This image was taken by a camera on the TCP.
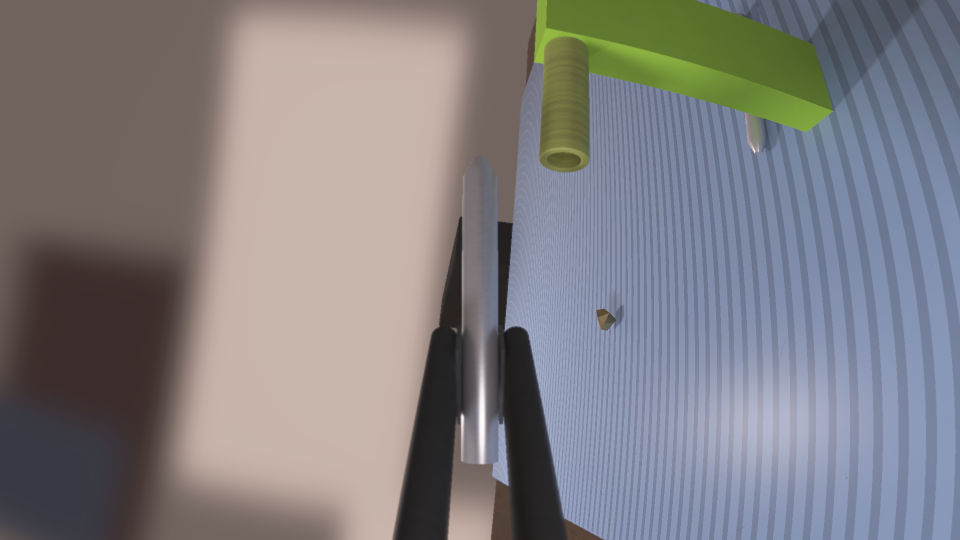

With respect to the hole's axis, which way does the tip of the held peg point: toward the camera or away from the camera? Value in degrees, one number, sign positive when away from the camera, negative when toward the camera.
-5

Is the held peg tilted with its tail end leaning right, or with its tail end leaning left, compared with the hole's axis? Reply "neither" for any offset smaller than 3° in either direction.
Right

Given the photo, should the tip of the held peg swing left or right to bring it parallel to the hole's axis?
Right

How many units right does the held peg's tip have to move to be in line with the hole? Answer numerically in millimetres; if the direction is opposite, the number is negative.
25.0

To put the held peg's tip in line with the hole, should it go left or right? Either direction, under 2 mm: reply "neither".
Right

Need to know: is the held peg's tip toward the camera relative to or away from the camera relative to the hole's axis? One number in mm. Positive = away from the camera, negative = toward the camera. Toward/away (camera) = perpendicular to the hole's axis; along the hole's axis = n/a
-7.6

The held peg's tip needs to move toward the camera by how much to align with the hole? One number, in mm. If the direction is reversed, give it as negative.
-7.6
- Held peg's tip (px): (479, 159)
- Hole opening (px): (564, 161)
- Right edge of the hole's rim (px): (581, 162)
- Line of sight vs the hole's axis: 61°
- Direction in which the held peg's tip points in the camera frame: [0.00, -0.98, 0.19]
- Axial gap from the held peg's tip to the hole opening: 5.5 mm
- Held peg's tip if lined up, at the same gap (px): (563, 177)
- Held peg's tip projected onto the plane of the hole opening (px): (481, 142)
